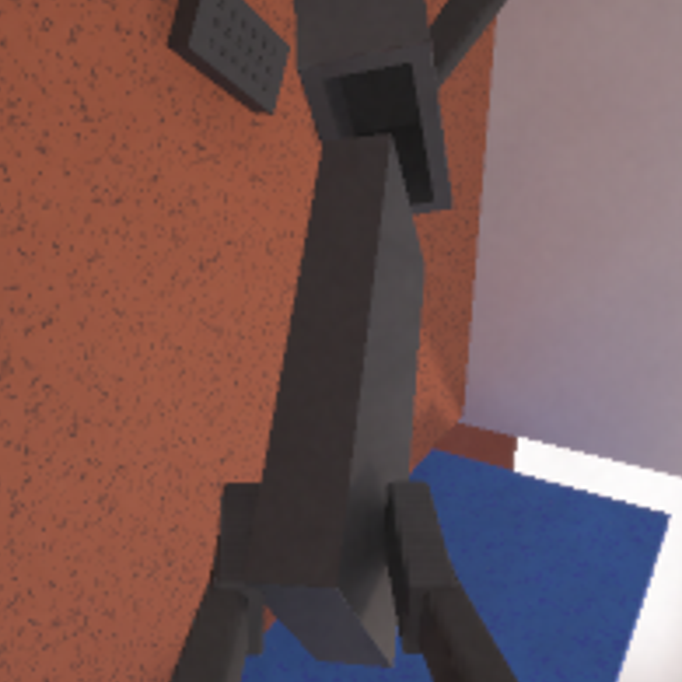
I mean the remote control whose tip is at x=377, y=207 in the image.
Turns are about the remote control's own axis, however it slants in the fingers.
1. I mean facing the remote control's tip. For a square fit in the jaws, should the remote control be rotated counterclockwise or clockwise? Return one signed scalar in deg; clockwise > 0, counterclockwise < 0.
-17

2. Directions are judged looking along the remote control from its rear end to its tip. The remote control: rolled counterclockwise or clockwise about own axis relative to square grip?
counterclockwise

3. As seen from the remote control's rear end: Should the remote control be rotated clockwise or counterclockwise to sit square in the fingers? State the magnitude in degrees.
17° clockwise
